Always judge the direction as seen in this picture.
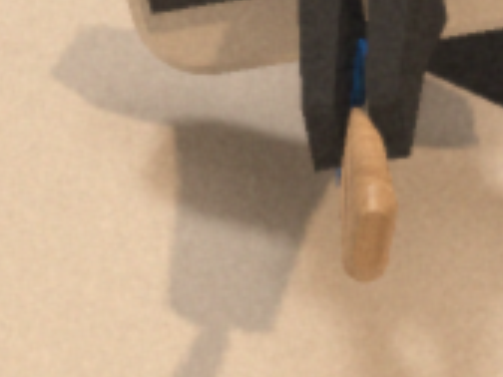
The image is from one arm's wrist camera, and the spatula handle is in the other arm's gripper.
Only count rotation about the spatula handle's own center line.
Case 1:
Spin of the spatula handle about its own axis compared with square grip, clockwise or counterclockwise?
Clockwise

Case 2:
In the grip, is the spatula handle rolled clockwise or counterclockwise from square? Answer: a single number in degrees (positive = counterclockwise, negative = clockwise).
-20
